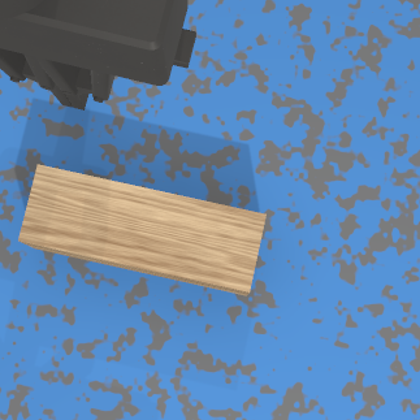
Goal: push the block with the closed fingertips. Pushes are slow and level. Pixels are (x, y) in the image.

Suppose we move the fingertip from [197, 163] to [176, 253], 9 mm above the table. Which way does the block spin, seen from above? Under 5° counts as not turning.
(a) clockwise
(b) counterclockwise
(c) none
a
